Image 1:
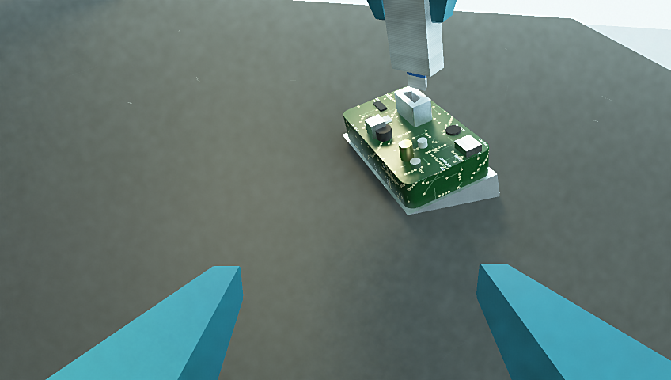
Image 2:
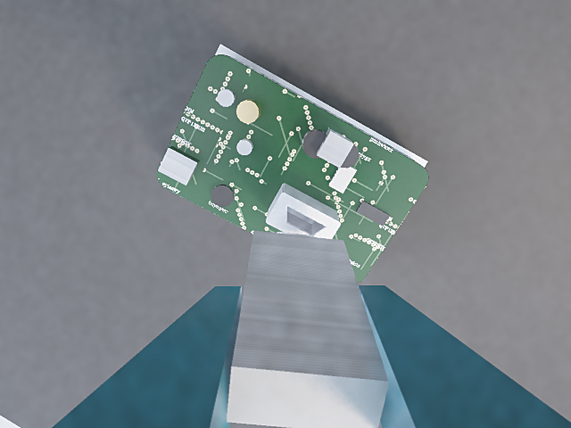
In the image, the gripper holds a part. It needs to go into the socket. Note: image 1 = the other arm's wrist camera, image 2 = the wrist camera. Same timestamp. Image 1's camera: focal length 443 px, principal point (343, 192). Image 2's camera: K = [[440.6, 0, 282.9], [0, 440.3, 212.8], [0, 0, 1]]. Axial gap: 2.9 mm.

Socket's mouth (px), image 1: (412, 95)
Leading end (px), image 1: (419, 87)
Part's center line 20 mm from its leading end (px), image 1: (415, 48)
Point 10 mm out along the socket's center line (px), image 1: (409, 77)
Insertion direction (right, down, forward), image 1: [0.20, 0.73, 0.65]
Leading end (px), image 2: (295, 237)
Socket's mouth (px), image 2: (303, 222)
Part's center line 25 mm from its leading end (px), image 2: (298, 280)
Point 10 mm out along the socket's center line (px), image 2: (303, 234)
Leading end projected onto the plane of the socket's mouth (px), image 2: (295, 234)
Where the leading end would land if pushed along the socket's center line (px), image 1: (419, 93)
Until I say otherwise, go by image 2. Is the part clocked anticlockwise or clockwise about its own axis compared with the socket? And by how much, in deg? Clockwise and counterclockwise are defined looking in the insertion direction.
22° anticlockwise
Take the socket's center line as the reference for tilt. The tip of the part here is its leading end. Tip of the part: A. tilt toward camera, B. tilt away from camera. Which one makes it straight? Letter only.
B
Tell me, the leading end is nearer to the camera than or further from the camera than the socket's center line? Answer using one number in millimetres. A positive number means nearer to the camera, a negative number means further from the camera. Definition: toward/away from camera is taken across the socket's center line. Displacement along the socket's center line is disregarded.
-4
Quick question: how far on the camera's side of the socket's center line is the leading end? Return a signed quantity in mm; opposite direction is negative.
-4
